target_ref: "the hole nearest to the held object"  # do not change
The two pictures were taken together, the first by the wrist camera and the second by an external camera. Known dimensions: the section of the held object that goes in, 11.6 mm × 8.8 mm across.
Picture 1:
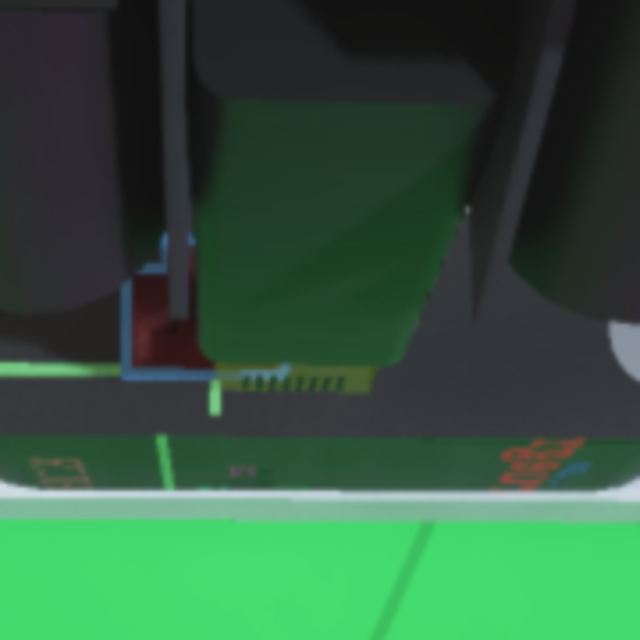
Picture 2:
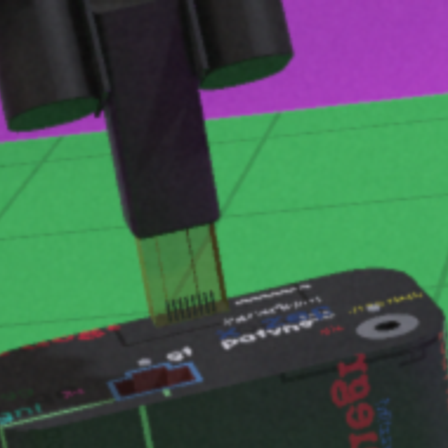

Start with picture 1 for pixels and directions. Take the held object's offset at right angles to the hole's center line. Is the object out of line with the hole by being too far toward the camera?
Yes
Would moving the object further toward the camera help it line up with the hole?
No
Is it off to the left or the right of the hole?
right
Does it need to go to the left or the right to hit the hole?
left
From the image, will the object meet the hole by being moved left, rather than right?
Yes
